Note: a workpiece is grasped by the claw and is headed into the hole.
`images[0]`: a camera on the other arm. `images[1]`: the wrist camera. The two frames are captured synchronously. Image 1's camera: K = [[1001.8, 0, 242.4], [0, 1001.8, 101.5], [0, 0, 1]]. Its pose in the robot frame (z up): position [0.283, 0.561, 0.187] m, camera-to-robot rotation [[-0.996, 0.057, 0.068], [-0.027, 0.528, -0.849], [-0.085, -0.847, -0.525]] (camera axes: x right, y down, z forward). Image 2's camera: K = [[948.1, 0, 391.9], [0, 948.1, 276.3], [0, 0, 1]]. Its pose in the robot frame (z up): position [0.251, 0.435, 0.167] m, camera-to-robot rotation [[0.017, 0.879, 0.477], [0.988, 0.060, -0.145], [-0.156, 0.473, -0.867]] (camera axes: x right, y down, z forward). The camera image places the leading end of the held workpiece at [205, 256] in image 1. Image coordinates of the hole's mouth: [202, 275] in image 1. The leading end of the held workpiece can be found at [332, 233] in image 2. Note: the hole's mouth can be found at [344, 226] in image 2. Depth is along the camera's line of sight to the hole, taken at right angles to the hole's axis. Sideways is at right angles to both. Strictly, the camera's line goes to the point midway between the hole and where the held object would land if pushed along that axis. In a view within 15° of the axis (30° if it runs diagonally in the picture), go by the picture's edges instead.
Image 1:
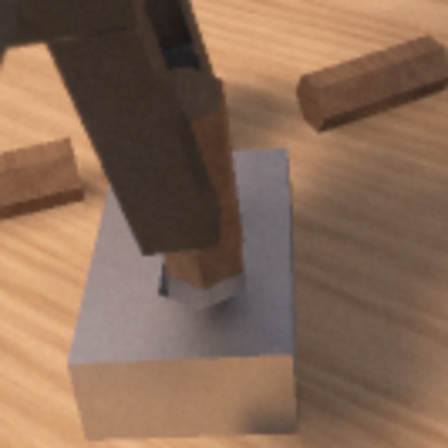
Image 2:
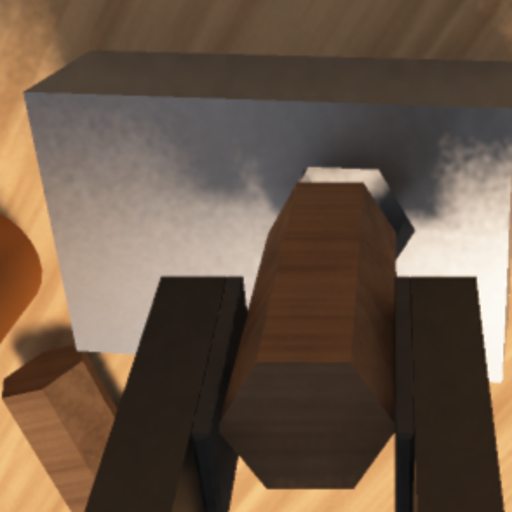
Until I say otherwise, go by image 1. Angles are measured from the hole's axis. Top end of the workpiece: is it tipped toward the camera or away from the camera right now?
toward
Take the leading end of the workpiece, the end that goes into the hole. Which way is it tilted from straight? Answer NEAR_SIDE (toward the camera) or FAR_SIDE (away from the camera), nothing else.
FAR_SIDE
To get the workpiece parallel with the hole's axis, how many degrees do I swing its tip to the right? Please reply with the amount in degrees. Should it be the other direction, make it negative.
-1
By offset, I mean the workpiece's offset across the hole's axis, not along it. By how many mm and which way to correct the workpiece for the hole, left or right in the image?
1.1 mm left
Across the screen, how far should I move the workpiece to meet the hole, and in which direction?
1.1 mm to the left
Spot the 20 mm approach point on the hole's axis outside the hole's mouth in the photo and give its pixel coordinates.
[191, 195]
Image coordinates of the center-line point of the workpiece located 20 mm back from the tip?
[194, 185]
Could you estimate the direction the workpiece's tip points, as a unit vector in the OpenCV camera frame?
[0.09, 0.75, 0.65]
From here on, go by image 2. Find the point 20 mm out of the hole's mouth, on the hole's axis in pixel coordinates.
[310, 299]
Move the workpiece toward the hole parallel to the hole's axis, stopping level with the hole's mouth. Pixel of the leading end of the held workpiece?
[338, 219]
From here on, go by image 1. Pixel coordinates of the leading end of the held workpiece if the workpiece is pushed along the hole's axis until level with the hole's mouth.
[208, 272]
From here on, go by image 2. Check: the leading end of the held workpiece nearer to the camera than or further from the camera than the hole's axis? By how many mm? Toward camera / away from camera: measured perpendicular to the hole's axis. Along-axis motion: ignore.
0.6 mm nearer
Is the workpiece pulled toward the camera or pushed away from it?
pulled
